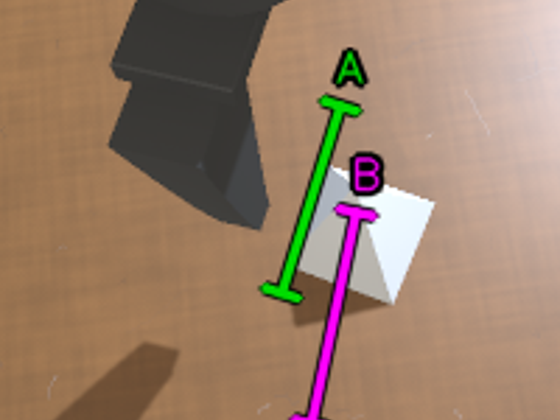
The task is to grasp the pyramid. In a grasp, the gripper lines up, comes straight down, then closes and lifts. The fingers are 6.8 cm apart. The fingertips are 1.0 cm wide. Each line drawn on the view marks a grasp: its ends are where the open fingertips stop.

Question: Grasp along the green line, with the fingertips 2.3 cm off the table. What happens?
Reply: The fingers miss it, and close on air.
